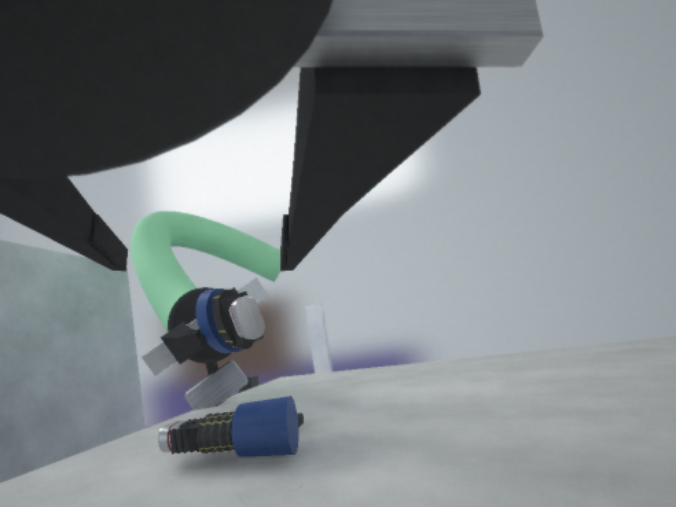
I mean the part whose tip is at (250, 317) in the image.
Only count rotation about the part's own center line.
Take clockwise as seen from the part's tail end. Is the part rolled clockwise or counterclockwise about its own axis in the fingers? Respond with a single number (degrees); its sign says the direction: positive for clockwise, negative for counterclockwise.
-14
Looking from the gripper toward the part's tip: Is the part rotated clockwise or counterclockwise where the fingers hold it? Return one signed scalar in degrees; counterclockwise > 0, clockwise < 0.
14
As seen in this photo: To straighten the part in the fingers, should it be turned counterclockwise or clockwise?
Counterclockwise
